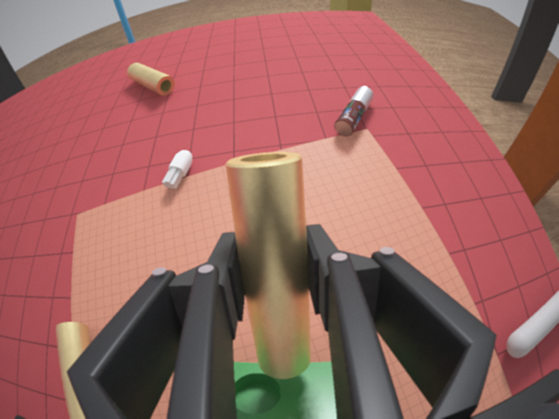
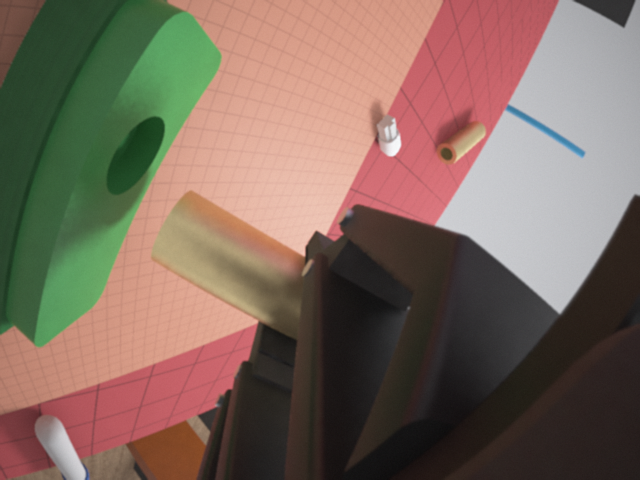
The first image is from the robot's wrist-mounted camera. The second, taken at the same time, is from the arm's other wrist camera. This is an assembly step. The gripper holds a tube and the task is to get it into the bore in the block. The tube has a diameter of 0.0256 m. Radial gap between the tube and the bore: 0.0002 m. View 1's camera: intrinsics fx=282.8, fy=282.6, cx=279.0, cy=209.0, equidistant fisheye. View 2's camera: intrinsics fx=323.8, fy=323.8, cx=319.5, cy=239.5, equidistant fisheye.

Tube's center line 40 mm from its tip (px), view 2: [279, 287]
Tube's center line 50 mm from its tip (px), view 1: [275, 274]
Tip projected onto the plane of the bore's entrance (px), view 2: [131, 196]
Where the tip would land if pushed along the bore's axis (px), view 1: [285, 377]
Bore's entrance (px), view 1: [255, 392]
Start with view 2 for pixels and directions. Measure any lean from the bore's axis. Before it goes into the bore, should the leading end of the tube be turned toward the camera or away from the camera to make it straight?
away
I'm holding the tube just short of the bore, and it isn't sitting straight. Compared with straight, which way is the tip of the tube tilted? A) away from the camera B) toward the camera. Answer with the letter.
B
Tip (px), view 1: [284, 358]
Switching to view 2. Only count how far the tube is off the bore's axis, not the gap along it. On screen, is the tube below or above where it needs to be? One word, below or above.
below
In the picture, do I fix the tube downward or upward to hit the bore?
Fix it upward in the picture.
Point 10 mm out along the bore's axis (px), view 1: [253, 382]
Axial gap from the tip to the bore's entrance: 0.0173 m
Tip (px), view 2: [172, 225]
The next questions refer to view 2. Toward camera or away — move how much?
14.3 mm toward the camera.
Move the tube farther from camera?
No
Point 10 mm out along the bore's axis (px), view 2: [162, 173]
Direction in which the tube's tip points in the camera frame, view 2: [-0.84, -0.50, -0.21]
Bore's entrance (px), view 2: [136, 156]
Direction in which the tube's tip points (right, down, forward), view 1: [0.08, 0.94, 0.33]
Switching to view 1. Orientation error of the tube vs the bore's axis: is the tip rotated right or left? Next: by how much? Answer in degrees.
Right, 1.4°
